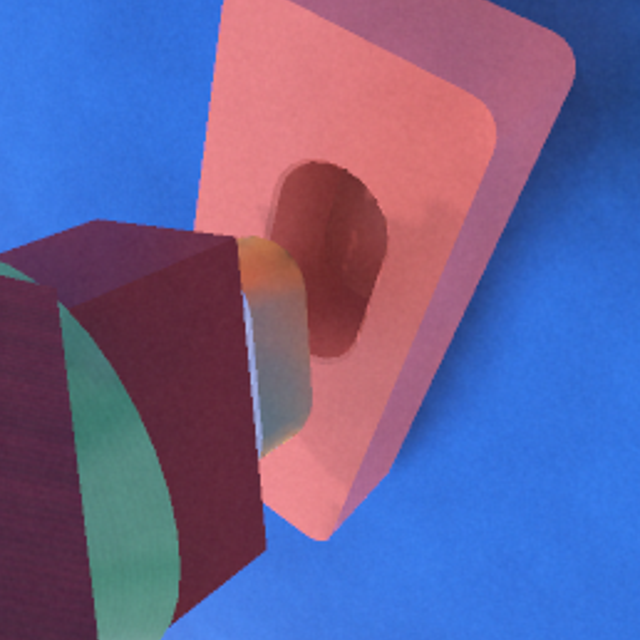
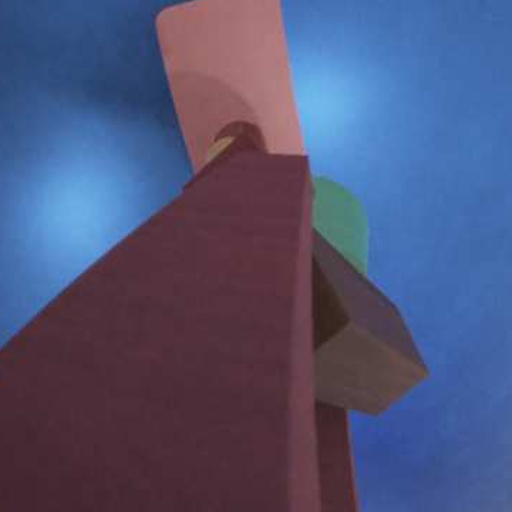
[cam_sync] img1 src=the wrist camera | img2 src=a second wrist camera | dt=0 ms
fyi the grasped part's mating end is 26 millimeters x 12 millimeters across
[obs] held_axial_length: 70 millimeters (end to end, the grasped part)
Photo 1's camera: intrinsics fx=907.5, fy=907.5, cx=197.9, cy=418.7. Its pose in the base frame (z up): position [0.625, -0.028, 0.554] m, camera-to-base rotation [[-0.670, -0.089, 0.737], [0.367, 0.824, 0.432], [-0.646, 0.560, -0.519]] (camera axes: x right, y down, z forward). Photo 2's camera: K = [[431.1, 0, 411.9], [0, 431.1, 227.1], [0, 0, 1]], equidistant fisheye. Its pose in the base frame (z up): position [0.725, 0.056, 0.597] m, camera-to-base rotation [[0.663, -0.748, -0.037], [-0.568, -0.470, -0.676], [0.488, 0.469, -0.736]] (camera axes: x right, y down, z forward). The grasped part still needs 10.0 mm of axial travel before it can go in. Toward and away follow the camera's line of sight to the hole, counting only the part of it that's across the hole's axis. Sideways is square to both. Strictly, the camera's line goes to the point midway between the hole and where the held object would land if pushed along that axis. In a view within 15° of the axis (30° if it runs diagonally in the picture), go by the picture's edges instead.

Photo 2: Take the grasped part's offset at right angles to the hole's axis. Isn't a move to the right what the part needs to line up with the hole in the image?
Yes
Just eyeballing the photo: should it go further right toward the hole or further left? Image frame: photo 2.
It should go further right.
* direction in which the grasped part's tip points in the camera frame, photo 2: [-0.55, -0.59, 0.60]
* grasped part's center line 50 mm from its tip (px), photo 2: (314, 298)
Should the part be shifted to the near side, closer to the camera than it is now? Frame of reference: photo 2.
No
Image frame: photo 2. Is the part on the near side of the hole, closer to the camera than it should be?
Yes
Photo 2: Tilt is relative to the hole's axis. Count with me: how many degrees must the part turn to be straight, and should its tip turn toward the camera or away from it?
11 degrees, away from the camera.
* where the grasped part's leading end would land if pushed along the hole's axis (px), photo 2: (237, 158)
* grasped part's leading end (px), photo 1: (271, 338)
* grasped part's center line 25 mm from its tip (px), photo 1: (122, 421)
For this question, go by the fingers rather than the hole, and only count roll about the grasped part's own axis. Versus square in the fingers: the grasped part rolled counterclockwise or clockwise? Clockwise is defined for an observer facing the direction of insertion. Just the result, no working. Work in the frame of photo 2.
counterclockwise
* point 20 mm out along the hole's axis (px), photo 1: (213, 354)
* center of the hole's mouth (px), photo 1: (315, 270)
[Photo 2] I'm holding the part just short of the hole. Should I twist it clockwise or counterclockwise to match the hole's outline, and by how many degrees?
Clockwise, 26 degrees.
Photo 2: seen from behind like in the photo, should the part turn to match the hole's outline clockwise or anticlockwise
clockwise
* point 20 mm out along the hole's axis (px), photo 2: (256, 196)
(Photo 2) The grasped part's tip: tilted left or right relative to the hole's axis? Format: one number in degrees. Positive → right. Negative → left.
-3
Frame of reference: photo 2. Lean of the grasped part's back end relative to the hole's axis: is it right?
yes
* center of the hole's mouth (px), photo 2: (244, 168)
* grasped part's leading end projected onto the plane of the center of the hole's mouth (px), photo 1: (318, 297)
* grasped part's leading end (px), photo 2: (242, 170)
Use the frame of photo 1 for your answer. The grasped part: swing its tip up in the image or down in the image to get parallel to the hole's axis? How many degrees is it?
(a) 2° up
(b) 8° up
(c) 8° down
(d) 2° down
b
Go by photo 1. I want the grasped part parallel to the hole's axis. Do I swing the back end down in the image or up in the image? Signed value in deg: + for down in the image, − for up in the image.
8
